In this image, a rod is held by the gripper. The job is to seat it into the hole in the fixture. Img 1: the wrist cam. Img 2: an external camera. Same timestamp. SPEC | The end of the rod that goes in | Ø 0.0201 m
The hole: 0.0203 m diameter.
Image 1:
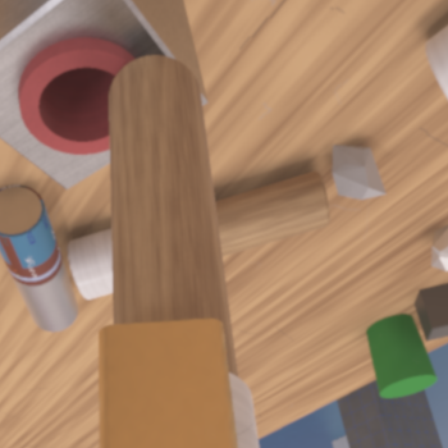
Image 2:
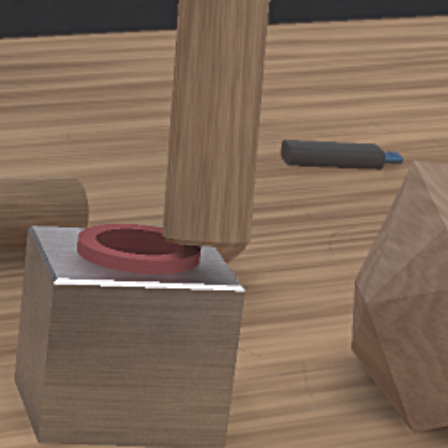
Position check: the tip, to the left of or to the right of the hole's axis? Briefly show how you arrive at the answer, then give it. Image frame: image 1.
Tip at [154, 98], hole at [85, 107]
Gap along the axis ≈ 2.1 mm
Pushed straight in, it lands at [153, 90]
Its miss has a component of 69.9 px right
Scale that way ≈ 4.55 px/mm
Offset = 69.9 / 4.55 = 15.4 mm
Answer: Right

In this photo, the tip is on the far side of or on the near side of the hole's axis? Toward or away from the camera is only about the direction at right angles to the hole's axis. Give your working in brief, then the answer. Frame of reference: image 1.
Image 1: tip at [154, 98], hole at [85, 107]
Image 2: tip at [205, 243], hole at [139, 241]
Let g be the gap along the axis, d the offset away from image 1's camera, and s the offset to the right in image 1
s ≈ 15.4 mm
In image 1 it looks 0.2 mm out along the axis: 0.7 g + 0.71 d - 0.05 s = 0.2
In image 2 it looks 1.1 mm out along the axis: 0.96 g - 0.27 d - 0.07 s = 1.1
Solving: g = 2.1 mm, d = -0.7 mm
Answer: Near side

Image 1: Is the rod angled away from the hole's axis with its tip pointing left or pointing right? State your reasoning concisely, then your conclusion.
Tip at [154, 98]
50 mm back along its center line: [168, 271]
If it were straight, that would be at [196, 299]
The difference has a component of 25.3 px left
At about 5.33 px/mm, that's 25.3 / 5.33 = 4.7 mm
Its back end leans asin(4.7 / 50) = 5° that way, so its tip points right
Answer: Right

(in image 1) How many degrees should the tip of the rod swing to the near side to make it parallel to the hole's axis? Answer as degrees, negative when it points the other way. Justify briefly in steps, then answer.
Tip at [154, 98]
50 mm back along its center line: [168, 271]
If it were straight, that would be at [196, 299]
The difference has a component of 27.0 px to the near side
At about 2.76 px/mm, that's 27.0 / 2.76 = 9.8 mm
Its back end leans asin(9.8 / 50) = 11° that way, so its tip points to the far side
Answer: 11
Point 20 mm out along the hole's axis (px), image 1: [97, 181]
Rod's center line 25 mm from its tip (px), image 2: [214, 133]
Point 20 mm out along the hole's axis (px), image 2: [149, 157]
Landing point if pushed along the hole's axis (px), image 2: [204, 252]
